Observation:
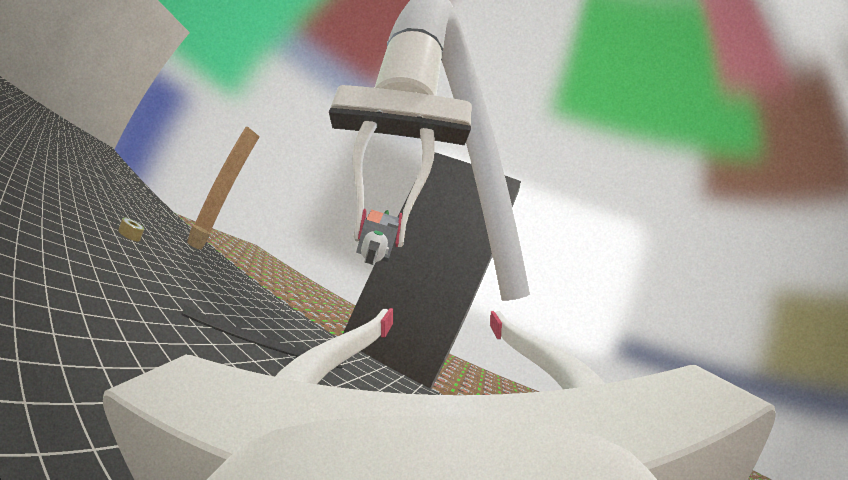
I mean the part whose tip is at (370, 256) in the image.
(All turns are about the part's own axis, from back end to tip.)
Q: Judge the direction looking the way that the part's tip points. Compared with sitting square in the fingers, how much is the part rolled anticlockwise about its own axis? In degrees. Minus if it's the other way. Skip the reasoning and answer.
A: 10

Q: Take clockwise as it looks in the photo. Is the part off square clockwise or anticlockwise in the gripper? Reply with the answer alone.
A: Clockwise

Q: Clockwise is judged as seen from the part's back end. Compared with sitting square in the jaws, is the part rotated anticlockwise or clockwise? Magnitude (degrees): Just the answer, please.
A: Anticlockwise, 10 degrees

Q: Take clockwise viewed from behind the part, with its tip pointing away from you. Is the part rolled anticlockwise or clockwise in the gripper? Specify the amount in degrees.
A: Anticlockwise, 10 degrees
